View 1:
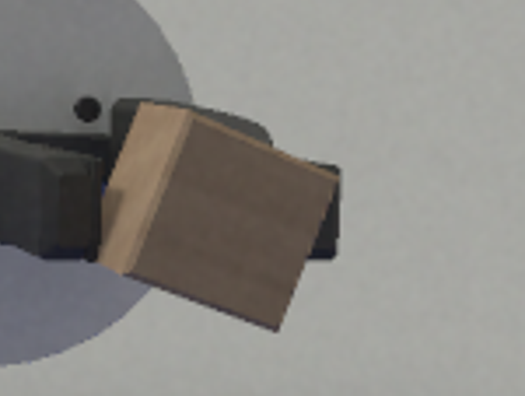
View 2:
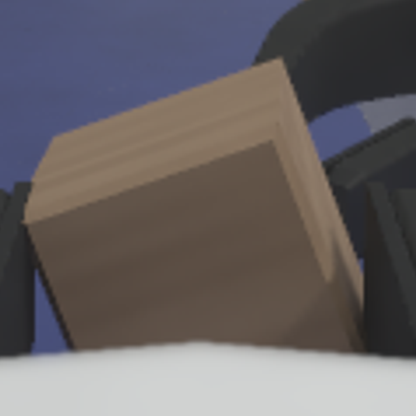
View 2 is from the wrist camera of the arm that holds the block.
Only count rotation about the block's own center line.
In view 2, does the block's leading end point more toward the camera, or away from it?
away

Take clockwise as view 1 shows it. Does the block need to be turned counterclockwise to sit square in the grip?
yes

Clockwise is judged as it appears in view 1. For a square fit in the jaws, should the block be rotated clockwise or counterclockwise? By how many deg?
20.5° counterclockwise

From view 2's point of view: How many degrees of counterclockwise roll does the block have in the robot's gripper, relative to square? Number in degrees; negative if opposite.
+20.5
